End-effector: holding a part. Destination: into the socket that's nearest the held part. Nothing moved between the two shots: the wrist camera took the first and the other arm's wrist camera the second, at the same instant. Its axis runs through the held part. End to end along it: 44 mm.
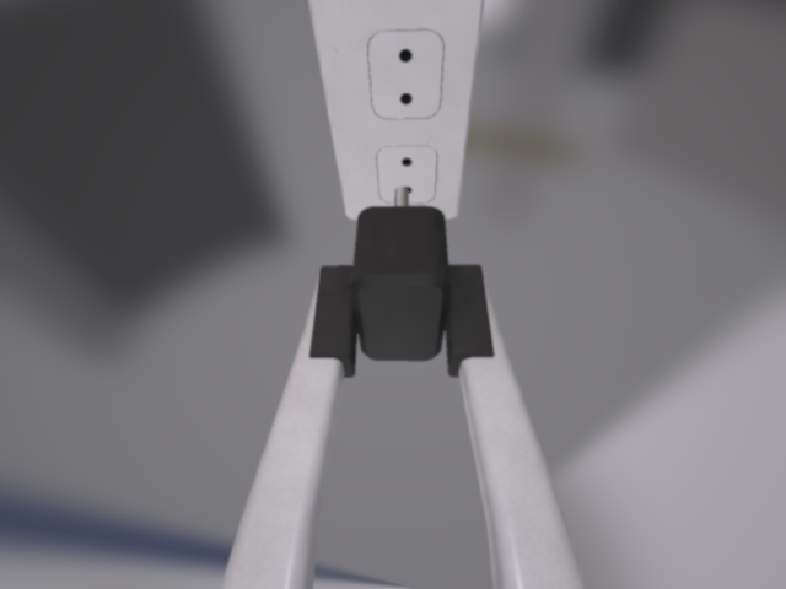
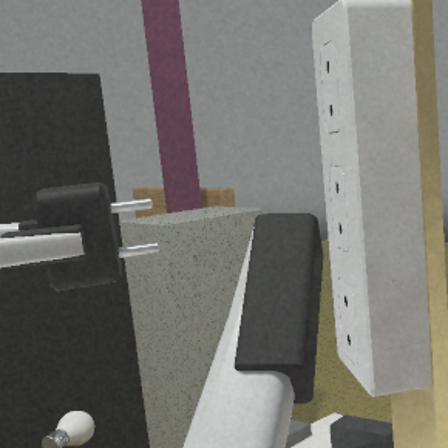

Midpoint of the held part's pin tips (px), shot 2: (155, 225)
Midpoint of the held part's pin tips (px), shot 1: (401, 213)

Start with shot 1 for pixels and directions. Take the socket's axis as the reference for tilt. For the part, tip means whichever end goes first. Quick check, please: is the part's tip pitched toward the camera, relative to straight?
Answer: No
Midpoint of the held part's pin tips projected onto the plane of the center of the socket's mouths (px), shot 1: (403, 79)
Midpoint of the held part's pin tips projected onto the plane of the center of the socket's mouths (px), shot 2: (339, 207)
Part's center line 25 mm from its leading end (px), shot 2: (93, 233)
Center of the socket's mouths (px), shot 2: (338, 208)

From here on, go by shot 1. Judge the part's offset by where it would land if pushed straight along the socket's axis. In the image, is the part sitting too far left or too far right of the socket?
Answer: Left

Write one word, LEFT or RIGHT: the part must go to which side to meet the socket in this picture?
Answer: RIGHT
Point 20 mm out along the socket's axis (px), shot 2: (295, 212)

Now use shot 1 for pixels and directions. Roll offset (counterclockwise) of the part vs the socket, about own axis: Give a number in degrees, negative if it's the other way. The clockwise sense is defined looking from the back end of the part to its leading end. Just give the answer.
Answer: -1.0

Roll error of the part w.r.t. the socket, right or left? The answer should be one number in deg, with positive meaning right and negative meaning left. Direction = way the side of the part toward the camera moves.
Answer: 1.0
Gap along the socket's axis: 80.6 mm
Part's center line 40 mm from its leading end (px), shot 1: (400, 316)
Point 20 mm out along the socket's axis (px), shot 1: (405, 105)

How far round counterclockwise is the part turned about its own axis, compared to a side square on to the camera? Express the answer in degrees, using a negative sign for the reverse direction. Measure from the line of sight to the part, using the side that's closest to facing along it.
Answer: 0.5
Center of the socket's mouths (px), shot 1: (405, 78)
